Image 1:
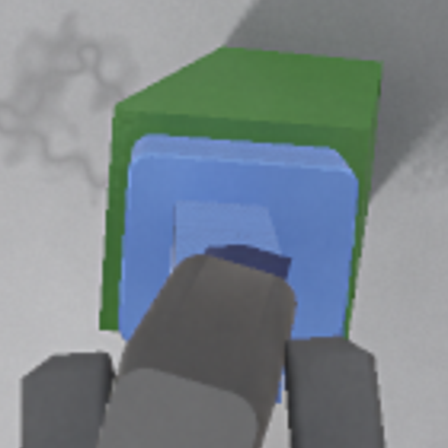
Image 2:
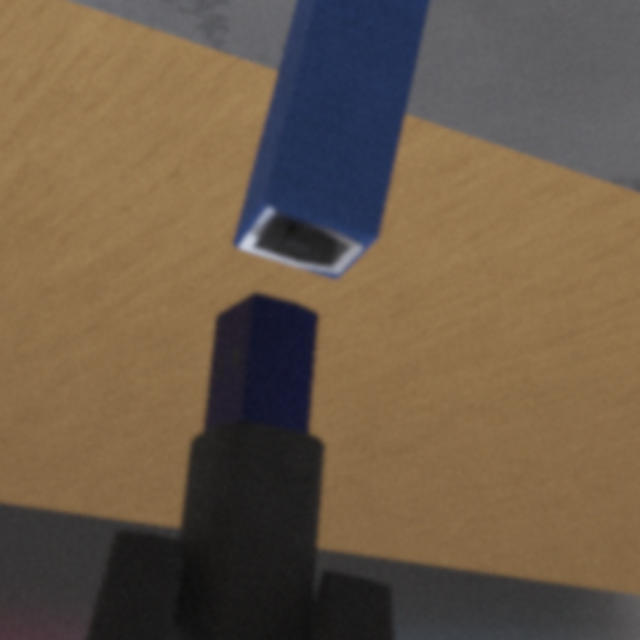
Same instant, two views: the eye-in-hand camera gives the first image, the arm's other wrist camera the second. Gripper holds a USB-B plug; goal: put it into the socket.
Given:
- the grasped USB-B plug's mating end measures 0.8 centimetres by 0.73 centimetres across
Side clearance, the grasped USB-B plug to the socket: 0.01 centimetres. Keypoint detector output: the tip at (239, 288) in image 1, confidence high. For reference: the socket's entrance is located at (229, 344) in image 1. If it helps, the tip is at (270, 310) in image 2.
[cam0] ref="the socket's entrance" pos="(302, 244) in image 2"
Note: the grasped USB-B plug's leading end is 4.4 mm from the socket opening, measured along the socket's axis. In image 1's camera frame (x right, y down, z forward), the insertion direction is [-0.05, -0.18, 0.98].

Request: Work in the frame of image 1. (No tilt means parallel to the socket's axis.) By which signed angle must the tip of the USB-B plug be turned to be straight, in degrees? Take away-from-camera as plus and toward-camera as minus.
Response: -2°
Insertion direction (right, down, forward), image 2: [0.19, -0.88, 0.43]
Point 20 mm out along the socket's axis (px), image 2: (251, 458)

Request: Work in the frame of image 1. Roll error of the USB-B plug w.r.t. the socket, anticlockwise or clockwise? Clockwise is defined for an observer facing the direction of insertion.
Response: Clockwise

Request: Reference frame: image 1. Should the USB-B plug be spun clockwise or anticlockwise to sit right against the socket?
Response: anticlockwise
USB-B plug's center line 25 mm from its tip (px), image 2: (243, 588)
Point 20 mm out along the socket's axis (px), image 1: (238, 420)
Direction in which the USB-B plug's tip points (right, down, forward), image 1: [0.09, -0.16, 0.98]
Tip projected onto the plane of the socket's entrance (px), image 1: (236, 275)
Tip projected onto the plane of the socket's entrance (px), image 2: (280, 267)

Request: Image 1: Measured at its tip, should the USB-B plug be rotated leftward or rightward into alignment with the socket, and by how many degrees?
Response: Leftward, 8°

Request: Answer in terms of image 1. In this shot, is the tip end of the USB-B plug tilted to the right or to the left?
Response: It's tilted to the right.
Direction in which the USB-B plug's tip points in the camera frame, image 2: [0.06, -0.92, 0.38]
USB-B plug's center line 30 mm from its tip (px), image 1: (194, 397)

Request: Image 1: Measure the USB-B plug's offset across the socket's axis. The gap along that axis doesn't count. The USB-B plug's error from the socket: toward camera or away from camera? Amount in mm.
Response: Toward camera, 6.3 mm.

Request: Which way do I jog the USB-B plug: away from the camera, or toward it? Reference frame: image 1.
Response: away
